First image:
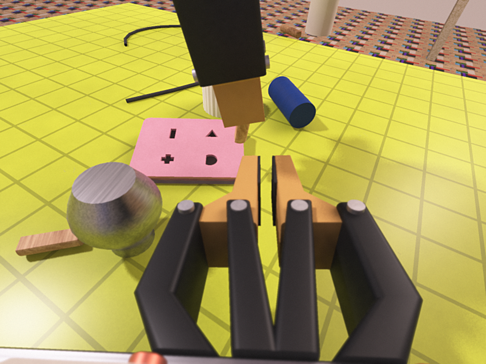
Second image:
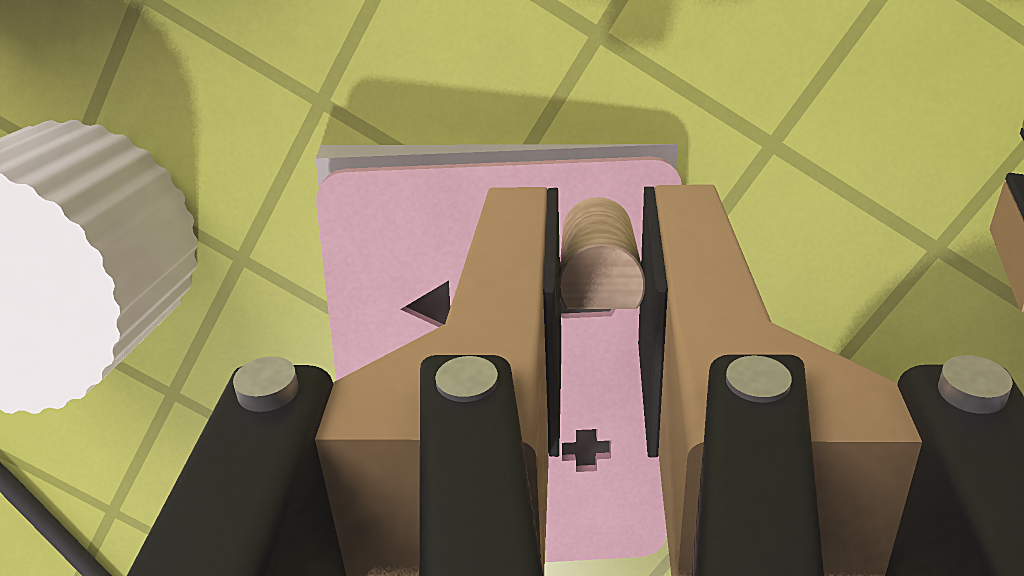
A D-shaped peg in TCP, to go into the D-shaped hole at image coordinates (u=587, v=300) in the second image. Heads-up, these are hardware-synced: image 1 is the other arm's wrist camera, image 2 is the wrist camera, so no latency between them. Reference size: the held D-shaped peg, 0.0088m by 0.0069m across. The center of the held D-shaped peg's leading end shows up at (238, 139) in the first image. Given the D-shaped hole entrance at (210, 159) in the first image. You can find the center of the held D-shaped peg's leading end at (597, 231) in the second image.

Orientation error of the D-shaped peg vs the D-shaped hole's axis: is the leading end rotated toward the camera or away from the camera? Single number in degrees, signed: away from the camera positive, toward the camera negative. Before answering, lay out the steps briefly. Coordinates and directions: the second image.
Leading end at (597, 231)
20 mm back along its center line: (600, 272)
If it were straight, that would be at (621, 292)
The difference has a component of 24.5 px toward the camera
At about 8.5 px/mm, that's 24.5 / 8.5 = 2.9 mm
Its back end leans asin(2.9 / 20) = 8° that way, so its leading end points away from the camera
So: 8

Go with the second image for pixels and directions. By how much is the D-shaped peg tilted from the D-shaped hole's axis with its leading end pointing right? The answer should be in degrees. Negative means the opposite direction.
4

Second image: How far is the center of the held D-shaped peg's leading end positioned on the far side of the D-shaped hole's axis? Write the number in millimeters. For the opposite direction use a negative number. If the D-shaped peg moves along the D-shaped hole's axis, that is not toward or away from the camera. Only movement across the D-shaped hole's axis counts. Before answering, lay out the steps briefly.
The second image: leading end at (597, 231), D-shaped hole at (587, 300)
The first image: leading end at (238, 139), D-shaped hole at (210, 159)
Let g be the gap along the axis, d the offset away from the second image's camera, and s the offset to the right in the second image
s ≈ 4.4 mm
In the second image it looks -8.1 mm out along the axis: 0.42 g + 0.91 d - 0.03 s = -8.1
In the first image it looks 10.9 mm out along the axis: 0.66 g - 0.15 d - 0.74 s = 10.9
Solving: g = 17.6 mm, d = -16.9 mm
So: -16.9
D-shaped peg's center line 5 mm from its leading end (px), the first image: (240, 132)
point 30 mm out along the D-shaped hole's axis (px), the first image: (207, 122)
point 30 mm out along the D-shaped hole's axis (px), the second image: (616, 398)
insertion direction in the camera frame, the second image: [-0.05, -0.39, 0.92]
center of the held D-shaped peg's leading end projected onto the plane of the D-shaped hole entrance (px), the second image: (581, 190)
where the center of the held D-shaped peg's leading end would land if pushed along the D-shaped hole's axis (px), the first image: (237, 159)

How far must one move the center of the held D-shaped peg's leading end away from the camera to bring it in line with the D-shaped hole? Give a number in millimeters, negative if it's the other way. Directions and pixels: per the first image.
-0.4
